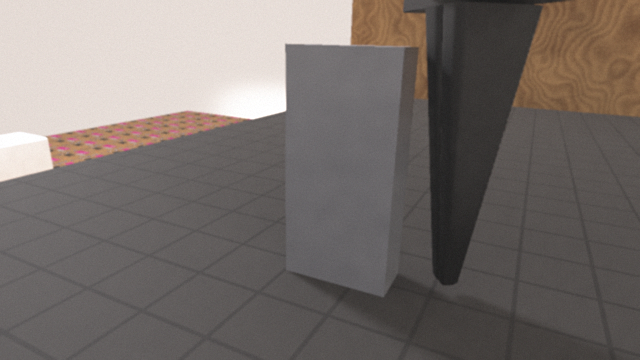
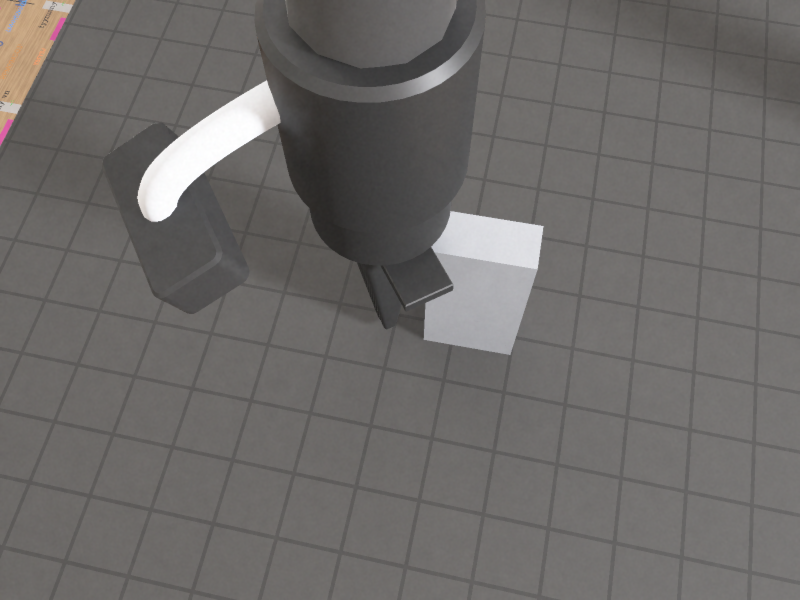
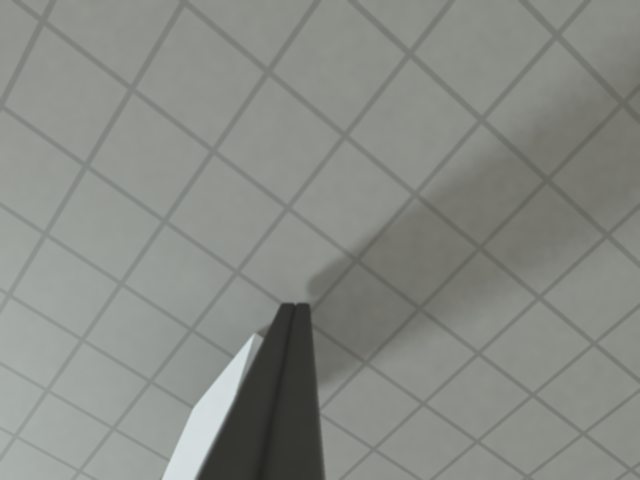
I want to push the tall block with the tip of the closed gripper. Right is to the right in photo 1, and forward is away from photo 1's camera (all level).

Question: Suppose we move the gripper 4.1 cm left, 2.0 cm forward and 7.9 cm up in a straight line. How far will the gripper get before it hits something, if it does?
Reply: About 1.0 cm
